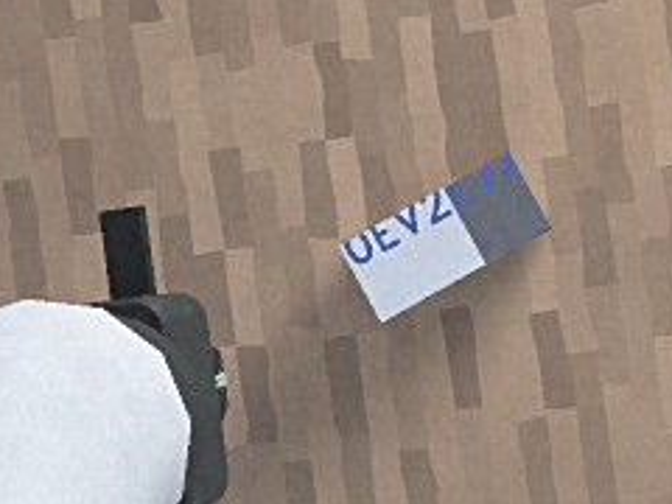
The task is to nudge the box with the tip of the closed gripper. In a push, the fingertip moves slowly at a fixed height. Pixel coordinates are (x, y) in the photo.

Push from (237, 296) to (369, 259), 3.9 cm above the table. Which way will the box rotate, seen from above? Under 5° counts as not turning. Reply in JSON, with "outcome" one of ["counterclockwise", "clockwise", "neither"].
{"outcome": "neither"}
